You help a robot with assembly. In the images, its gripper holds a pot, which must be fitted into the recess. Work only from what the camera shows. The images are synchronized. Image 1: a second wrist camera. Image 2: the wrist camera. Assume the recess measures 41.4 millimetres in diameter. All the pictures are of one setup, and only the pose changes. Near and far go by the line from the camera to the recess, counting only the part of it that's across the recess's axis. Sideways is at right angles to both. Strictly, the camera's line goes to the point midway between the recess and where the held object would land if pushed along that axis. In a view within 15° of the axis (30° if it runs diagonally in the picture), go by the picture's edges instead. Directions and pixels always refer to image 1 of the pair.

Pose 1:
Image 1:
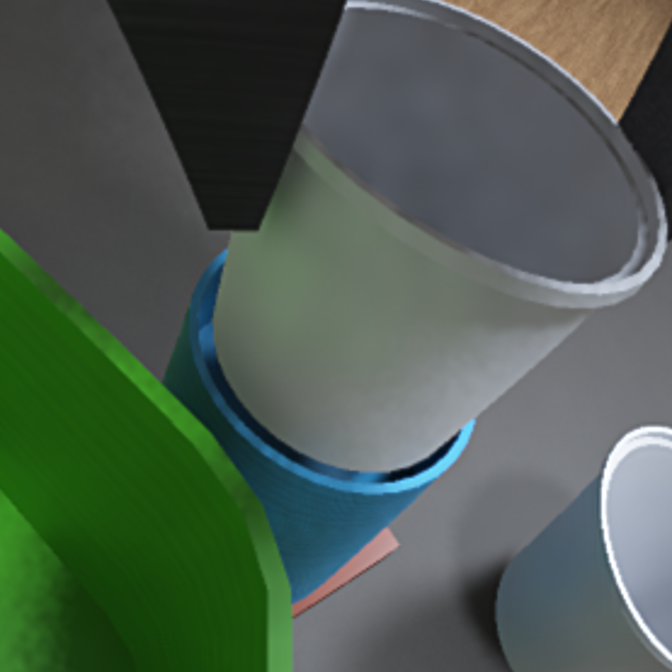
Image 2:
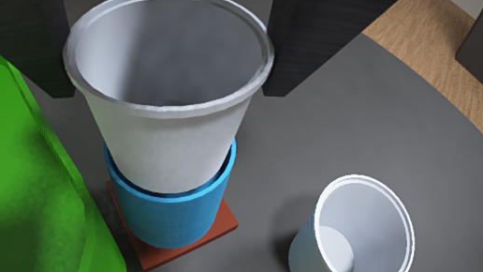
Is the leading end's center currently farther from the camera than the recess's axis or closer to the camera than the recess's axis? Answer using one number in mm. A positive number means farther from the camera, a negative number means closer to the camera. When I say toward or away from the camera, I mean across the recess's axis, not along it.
0
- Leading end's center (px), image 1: (342, 348)

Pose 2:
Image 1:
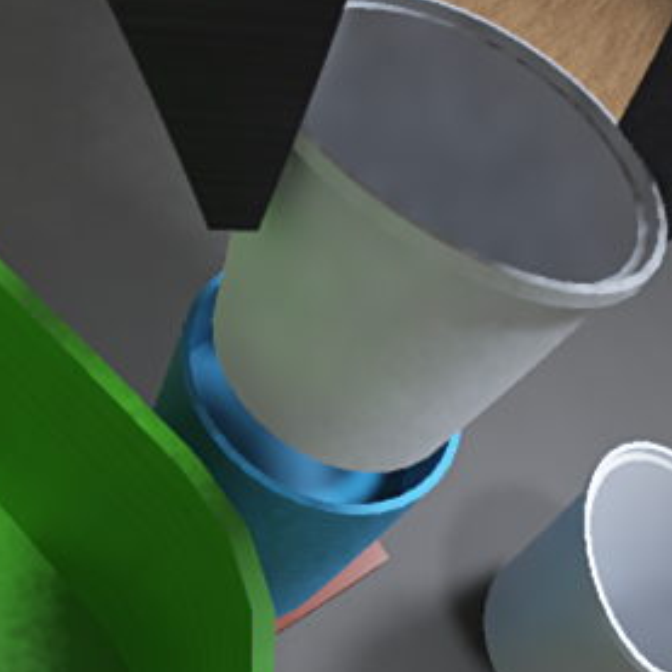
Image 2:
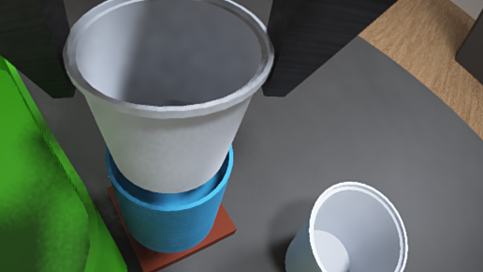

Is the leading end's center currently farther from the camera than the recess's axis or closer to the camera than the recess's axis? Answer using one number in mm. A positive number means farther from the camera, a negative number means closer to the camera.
0
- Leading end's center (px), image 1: (342, 348)

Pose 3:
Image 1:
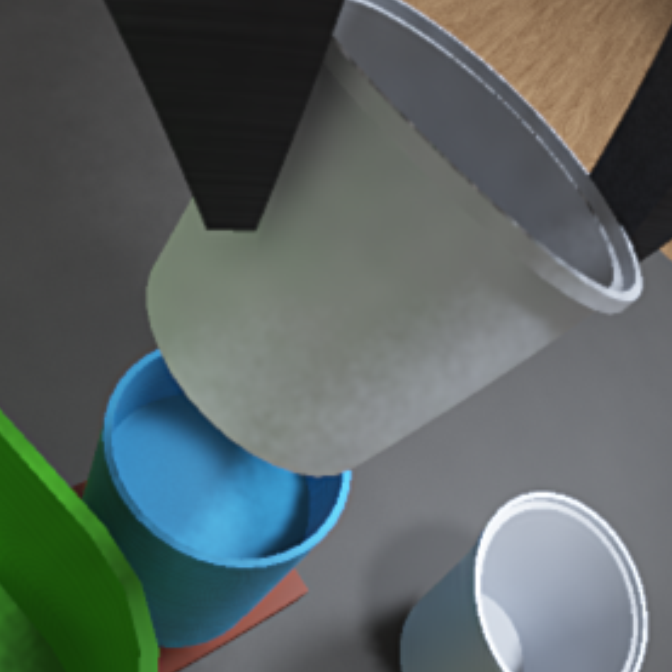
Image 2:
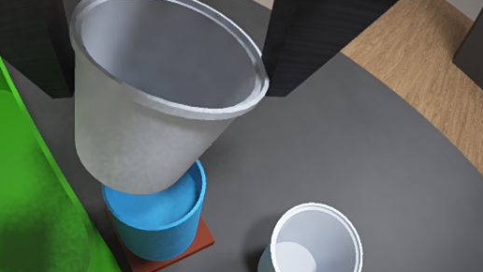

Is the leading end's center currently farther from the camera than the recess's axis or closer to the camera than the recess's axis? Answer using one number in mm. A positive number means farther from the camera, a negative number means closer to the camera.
-6
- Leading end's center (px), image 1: (271, 347)

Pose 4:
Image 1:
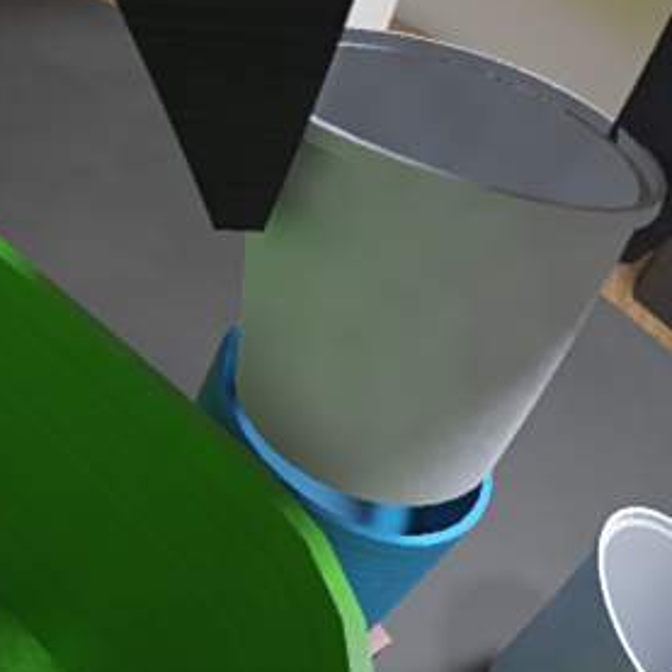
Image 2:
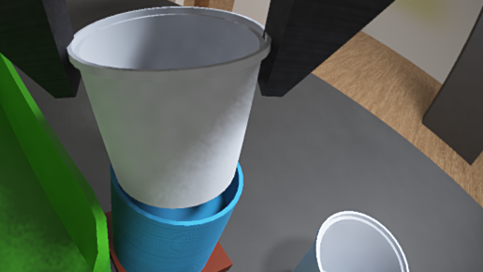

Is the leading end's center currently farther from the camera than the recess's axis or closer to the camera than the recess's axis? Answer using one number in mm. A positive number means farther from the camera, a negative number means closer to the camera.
-2
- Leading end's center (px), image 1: (370, 396)

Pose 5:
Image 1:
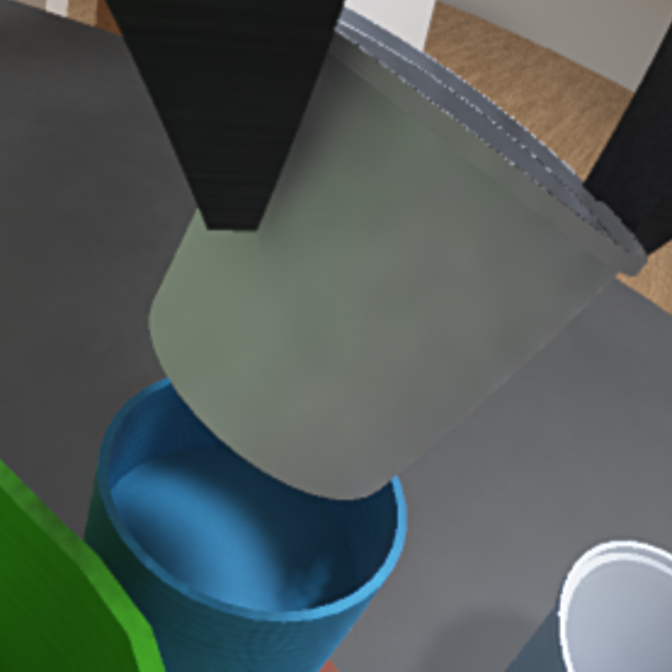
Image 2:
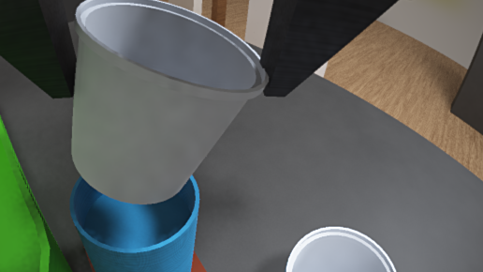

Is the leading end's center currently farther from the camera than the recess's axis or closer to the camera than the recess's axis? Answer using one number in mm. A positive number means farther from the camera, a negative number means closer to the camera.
4
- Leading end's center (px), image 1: (278, 379)
